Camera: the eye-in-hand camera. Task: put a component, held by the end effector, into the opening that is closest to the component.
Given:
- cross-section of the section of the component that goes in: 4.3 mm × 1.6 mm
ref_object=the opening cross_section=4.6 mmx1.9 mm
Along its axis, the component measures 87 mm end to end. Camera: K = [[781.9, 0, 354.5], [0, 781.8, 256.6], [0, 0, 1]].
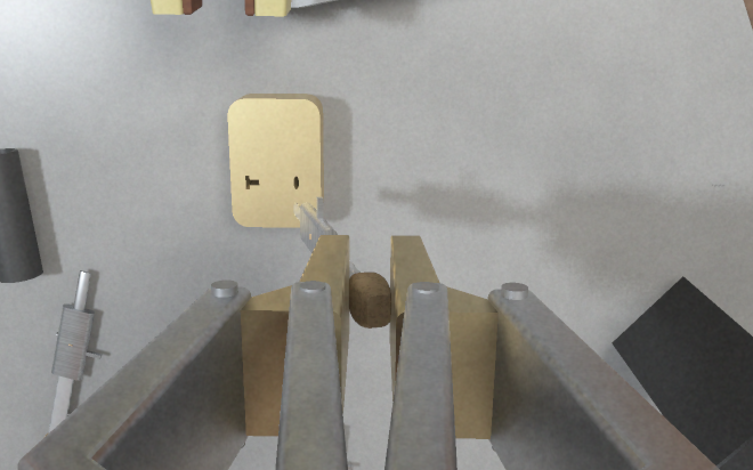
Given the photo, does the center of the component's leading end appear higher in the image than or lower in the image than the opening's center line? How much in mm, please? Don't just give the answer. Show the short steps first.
Leading end at [295, 208], opening at [296, 182]
Gap along the axis ≈ 26.7 mm
Pushed straight in, it lands at [303, 189]
Its miss has a component of 7.1 px toward the bottom of the picture
Scale that way ≈ 2.85 px/mm
Offset = 7.1 / 2.85 = 2.5 mm
Final answer: lower, 2.5 mm
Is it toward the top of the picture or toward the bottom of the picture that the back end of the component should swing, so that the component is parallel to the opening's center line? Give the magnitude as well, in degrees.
up, 1°
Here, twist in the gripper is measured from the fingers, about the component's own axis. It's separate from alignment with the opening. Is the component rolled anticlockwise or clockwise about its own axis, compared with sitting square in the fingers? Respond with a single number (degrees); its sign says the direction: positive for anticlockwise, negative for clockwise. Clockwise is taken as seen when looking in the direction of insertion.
0
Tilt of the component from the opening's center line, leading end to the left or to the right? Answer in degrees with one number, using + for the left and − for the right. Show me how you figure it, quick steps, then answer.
Leading end at [295, 208]
50 mm back along its center line: [335, 258]
If it were straight, that would be at [276, 257]
The difference has a component of 58.1 px to the right
At about 3.96 px/mm, that's 58.1 / 3.96 = 14.7 mm
Its back end leans asin(14.7 / 50) = 17° that way, so its leading end points to the left
Final answer: 17
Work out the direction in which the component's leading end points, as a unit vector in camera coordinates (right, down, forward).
[-0.27, -0.31, 0.91]
